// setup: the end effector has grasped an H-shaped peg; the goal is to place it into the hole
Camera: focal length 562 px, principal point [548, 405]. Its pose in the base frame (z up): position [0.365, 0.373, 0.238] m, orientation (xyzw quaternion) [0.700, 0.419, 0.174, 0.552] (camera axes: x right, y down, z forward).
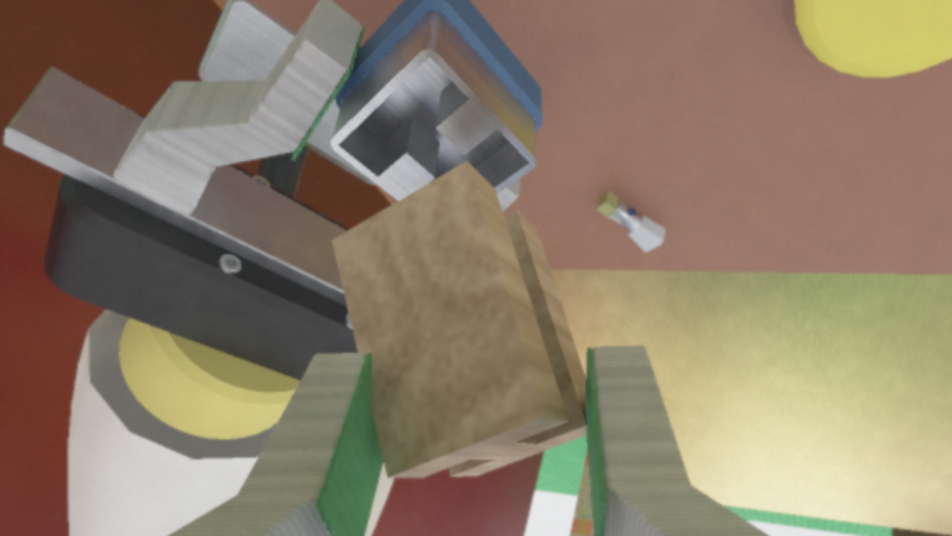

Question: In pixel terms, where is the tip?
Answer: [442, 235]
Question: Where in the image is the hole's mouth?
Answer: [435, 154]
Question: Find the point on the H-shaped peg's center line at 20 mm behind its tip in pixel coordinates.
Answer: [472, 340]
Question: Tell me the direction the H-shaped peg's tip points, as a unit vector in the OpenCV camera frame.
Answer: [-0.29, -0.93, 0.22]
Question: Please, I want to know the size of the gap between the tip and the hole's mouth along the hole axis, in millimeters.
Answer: 24
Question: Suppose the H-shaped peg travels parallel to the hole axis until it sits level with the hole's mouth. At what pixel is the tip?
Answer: [452, 146]
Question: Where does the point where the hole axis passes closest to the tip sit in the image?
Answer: [424, 242]
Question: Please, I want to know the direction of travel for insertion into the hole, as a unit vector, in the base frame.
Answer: [0.00, -0.29, -0.96]
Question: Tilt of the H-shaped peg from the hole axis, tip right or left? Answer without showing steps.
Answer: left
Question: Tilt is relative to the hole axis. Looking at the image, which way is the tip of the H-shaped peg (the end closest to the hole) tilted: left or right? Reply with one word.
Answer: left
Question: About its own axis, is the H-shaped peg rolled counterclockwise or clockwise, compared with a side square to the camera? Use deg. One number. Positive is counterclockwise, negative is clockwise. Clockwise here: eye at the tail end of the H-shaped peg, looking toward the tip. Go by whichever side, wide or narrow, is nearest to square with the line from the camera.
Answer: 25
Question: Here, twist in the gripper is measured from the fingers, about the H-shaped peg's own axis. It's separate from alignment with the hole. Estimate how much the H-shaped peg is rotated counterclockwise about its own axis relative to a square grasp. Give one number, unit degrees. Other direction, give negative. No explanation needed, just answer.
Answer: 22
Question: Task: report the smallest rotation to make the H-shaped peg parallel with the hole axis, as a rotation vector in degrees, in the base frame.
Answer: [4, -21, 6]
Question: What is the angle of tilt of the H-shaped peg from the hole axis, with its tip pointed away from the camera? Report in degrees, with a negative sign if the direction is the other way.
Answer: -12
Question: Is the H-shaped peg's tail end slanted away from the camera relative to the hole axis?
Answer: yes
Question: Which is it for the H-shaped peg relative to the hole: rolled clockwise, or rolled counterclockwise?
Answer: clockwise
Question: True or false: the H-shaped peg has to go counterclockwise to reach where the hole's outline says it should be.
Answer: True.
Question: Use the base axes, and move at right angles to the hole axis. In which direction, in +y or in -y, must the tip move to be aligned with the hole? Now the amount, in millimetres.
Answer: 4 mm -y
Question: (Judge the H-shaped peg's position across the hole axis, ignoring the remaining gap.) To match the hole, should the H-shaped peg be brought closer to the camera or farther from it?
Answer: Farther
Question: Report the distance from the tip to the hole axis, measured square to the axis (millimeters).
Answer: 4
